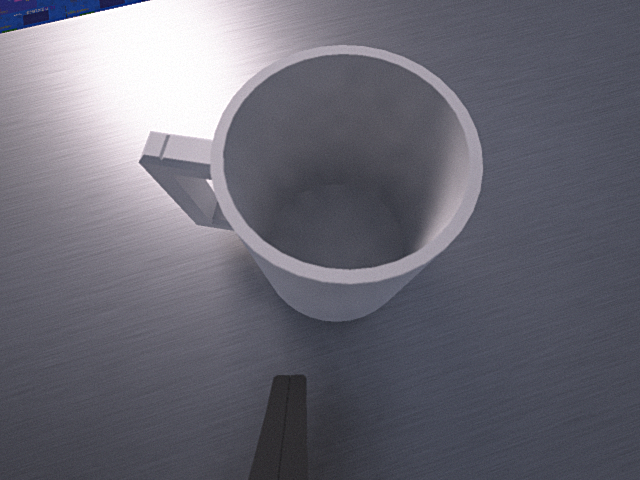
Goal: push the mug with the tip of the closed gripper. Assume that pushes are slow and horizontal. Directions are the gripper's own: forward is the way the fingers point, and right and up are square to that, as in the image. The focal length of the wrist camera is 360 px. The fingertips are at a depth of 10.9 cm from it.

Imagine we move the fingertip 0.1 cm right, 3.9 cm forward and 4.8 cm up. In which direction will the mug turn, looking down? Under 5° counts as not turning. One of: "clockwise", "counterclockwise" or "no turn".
clockwise

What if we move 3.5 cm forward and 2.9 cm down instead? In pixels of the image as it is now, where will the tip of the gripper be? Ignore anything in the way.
[299, 374]

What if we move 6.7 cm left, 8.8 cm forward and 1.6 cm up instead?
[171, 234]

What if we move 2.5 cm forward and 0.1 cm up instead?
[295, 327]

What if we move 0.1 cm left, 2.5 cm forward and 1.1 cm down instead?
[294, 355]

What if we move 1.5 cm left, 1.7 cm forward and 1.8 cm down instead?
[256, 385]

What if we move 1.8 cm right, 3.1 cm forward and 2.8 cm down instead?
[344, 380]
